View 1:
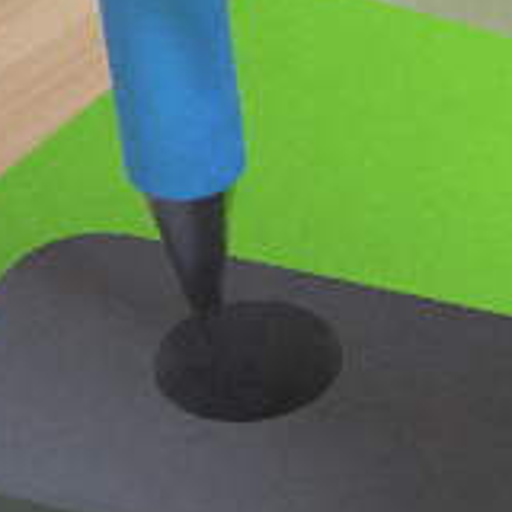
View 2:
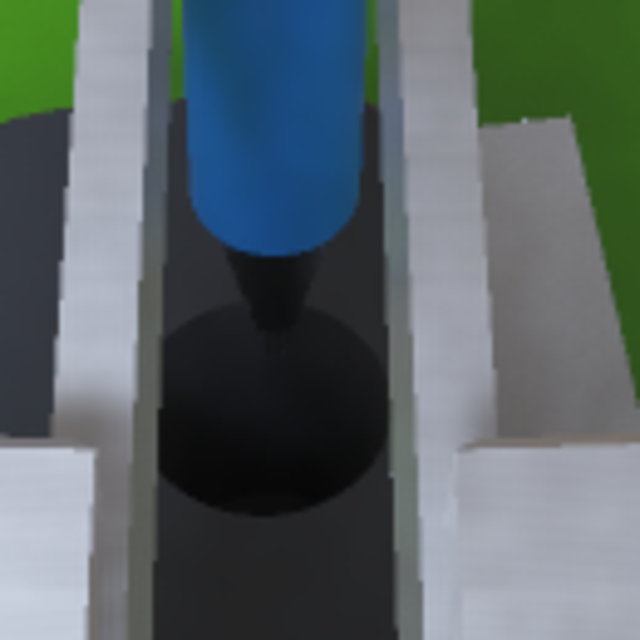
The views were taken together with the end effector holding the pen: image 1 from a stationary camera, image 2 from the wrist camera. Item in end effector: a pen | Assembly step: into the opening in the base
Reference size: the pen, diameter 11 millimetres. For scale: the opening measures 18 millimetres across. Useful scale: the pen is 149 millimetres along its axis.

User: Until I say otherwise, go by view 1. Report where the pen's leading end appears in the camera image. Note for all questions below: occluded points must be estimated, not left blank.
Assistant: (211, 341)
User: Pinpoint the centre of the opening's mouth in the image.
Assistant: (248, 360)
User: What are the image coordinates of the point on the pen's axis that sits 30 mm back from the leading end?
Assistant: (174, 82)
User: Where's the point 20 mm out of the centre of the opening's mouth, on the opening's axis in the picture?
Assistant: (224, 192)
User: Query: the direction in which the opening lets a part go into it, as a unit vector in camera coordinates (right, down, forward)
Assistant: [-0.04, 0.71, 0.70]
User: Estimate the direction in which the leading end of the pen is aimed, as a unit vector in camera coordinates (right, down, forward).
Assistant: [-0.04, 0.72, 0.69]
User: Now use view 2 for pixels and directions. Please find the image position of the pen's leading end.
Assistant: (274, 351)
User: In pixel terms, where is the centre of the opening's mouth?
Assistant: (263, 405)
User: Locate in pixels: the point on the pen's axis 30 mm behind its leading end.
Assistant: (274, 104)
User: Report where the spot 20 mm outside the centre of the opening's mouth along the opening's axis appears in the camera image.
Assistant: (258, 252)
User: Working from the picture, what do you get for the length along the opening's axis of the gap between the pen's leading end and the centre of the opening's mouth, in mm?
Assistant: 0.2 mm
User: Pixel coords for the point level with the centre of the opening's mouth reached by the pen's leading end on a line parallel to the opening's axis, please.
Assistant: (274, 352)
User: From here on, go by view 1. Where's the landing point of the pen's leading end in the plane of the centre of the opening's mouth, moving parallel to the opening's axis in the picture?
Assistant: (211, 342)
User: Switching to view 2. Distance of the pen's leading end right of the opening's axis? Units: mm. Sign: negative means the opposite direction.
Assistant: +0.9
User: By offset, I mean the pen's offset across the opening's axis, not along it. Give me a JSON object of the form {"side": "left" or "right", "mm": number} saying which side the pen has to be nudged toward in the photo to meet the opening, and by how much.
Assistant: {"side": "left", "mm": 0.9}
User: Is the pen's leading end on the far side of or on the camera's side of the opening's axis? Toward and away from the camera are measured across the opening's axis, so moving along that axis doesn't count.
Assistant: far side
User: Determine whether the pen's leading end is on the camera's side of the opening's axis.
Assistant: no
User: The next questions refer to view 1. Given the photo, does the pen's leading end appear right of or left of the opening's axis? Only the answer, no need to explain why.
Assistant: left
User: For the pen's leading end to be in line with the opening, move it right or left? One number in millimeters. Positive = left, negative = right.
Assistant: -3.2
